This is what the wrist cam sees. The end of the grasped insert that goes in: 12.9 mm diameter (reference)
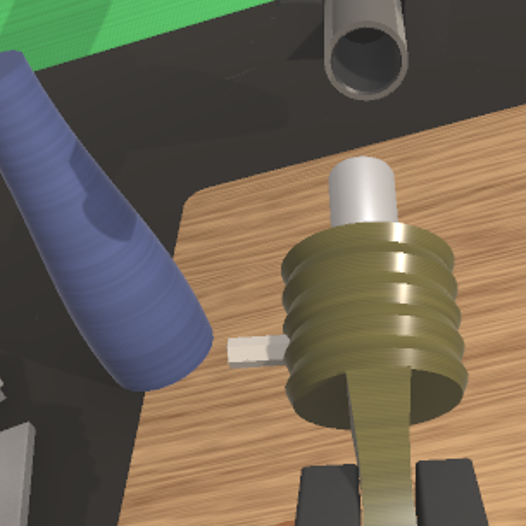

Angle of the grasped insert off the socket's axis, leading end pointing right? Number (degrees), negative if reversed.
-1
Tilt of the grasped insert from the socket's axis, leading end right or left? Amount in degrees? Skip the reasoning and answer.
1° left
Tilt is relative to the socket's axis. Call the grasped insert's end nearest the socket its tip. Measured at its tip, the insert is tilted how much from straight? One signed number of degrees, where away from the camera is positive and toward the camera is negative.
-19°
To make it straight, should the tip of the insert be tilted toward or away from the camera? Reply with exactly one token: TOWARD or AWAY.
AWAY
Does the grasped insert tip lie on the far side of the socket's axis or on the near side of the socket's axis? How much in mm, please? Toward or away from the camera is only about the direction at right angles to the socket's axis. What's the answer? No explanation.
11.1 mm to the far side
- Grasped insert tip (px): (360, 176)
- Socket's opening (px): (366, 62)
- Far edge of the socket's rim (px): (367, 92)
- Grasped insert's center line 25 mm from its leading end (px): (369, 289)
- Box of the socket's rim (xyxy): [333, 29, 399, 92]
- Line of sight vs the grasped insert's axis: 54°
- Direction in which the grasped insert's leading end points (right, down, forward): [-0.08, -0.93, 0.36]
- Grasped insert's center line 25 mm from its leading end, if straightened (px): (365, 259)
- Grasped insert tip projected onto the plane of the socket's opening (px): (357, 112)
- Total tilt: 19°
